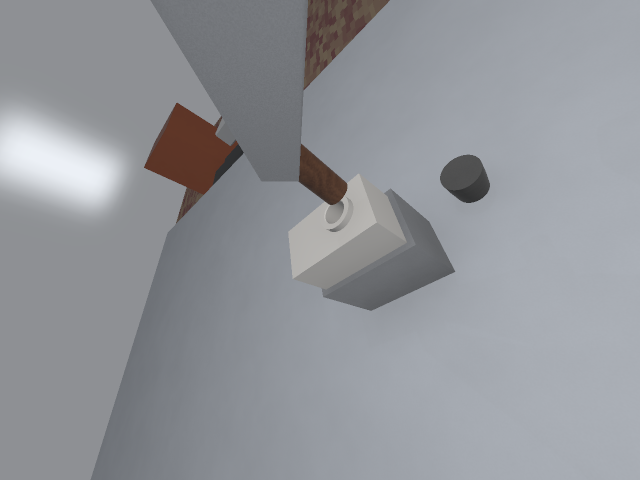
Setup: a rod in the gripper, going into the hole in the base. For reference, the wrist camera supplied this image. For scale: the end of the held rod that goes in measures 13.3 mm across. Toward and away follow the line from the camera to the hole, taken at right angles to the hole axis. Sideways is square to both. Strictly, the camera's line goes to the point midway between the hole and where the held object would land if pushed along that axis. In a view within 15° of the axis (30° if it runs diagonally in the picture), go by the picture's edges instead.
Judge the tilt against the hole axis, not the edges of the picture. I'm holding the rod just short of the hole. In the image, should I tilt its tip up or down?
Up
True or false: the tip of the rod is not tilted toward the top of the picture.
True
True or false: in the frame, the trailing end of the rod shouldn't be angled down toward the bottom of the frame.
False
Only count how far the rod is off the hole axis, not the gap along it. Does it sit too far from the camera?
No.
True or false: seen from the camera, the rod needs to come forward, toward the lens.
False
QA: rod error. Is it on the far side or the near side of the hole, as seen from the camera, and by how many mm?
Near side, 10.2 mm
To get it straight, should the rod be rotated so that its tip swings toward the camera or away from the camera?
Away from the camera
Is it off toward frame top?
Yes
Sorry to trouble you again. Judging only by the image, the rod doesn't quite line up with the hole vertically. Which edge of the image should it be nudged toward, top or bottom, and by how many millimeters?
Bottom, 8.8 mm
